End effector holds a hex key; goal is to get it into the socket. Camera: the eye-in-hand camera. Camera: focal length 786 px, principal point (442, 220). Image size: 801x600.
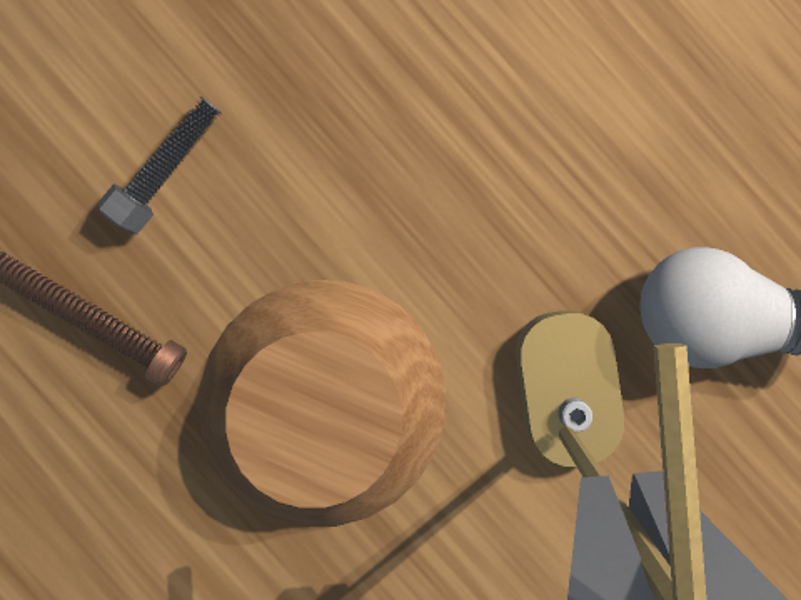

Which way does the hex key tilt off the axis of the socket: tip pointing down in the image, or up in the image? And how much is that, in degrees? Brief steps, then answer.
Tip at (566, 433)
50 mm back along its center line: (621, 517)
If it were straight, that would be at (638, 514)
The difference has a component of 3.0 px down in the image
At about 7.08 px/mm, that's 3.0 / 7.08 = 0.4 mm
Its back end leans asin(0.4 / 50) = 0° that way
So: 0°
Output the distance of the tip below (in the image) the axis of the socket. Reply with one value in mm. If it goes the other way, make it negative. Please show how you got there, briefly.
Tip at (566, 433), socket at (577, 417)
Gap along the axis ≈ 0.2 mm
Pushed straight in, it lands at (566, 433)
Its miss has a component of 16.0 px down in the image
Scale that way ≈ 4.87 px/mm
Offset = 16.0 / 4.87 = 3.3 mm
So: 3.3
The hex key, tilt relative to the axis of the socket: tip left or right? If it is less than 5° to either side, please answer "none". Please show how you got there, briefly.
Tip at (566, 433)
50 mm back along its center line: (621, 517)
If it were straight, that would be at (638, 514)
The difference has a component of 17.1 px left
At about 6.9 px/mm, that's 17.1 / 6.9 = 2.5 mm
Its back end leans asin(2.5 / 50) = 3° that way, so its tip points right
So: none
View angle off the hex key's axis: 16°
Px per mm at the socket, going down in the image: 4.9
